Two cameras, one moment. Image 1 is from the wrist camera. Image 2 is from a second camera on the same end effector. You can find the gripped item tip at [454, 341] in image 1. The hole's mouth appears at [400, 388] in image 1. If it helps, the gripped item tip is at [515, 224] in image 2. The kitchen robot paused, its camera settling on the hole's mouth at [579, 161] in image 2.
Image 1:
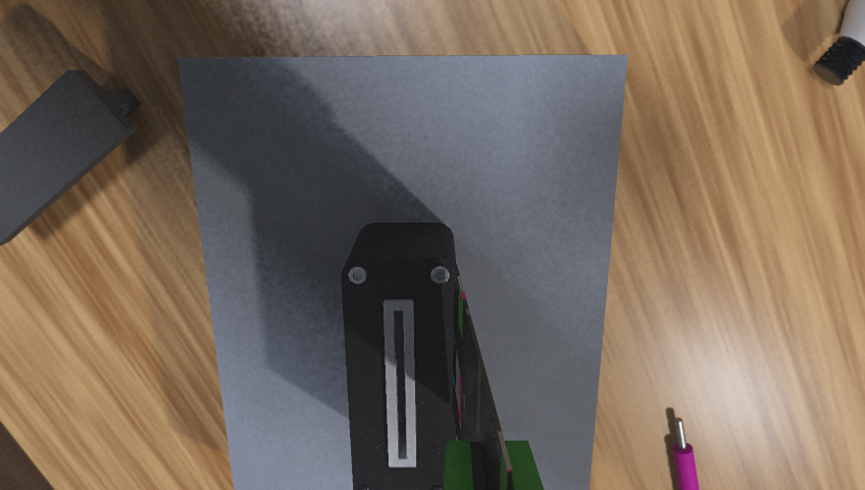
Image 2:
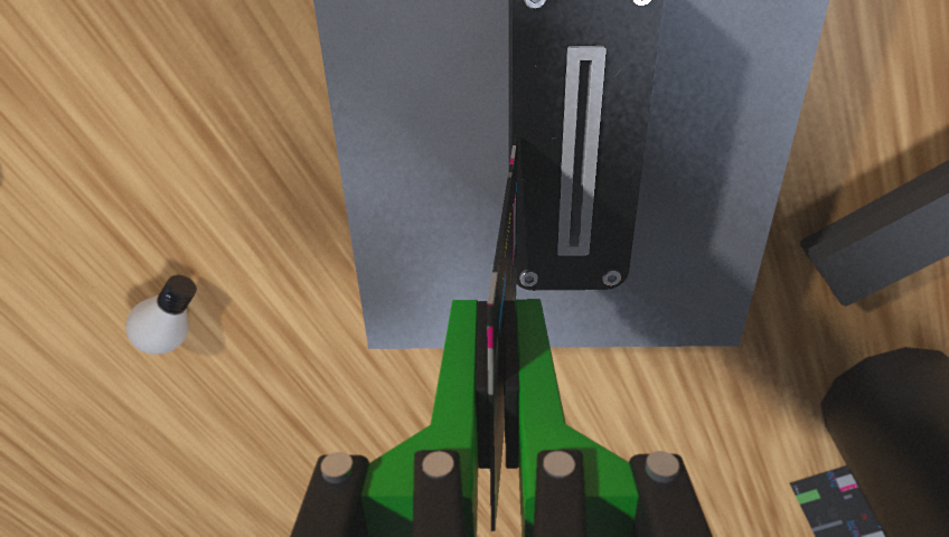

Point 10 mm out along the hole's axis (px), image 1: [398, 405]
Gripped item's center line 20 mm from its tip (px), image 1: [461, 377]
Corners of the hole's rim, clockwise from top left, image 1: [393, 311], [403, 311], [406, 459], [398, 459]
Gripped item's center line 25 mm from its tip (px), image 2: [510, 265]
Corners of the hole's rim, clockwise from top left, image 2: [580, 60], [592, 60], [578, 246], [568, 246]
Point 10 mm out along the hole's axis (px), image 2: [583, 177]
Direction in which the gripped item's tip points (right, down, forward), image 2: [0.10, -0.49, 0.86]
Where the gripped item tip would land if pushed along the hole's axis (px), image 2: [515, 220]
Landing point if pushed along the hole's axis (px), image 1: [454, 337]
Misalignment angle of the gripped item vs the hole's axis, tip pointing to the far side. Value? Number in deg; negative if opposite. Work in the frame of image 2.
5.4
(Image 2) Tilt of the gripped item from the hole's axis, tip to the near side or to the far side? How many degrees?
5.4 deg to the far side
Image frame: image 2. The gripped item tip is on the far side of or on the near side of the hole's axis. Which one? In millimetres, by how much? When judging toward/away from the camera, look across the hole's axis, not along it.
15.4 mm to the far side
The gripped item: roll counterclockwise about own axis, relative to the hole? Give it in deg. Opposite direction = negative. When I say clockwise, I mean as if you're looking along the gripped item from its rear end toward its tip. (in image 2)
0.0
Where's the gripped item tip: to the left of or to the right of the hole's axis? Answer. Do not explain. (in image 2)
Left
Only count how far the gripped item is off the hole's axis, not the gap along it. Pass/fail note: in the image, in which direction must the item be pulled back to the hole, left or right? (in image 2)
Right
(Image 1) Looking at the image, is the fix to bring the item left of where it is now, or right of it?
The fix is to bring it left.
